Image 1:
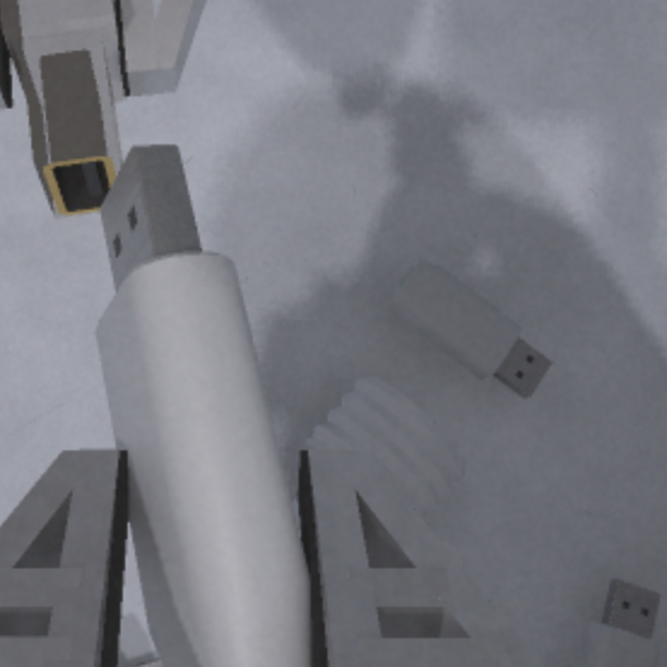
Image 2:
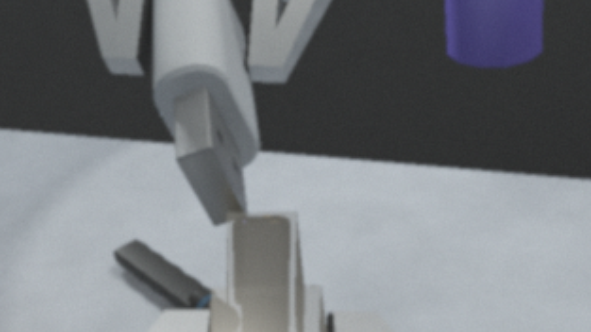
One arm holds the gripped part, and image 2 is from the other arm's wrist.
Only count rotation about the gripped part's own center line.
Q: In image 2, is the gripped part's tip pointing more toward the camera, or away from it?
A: Toward

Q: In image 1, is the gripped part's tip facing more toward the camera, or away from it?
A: Away

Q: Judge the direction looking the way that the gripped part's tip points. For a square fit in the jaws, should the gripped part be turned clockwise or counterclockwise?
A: Counterclockwise

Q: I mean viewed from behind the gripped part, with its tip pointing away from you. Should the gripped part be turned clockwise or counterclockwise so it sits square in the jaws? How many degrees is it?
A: Counterclockwise, 19 degrees

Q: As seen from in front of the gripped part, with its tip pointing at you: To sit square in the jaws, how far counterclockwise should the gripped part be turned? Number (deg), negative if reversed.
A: -19
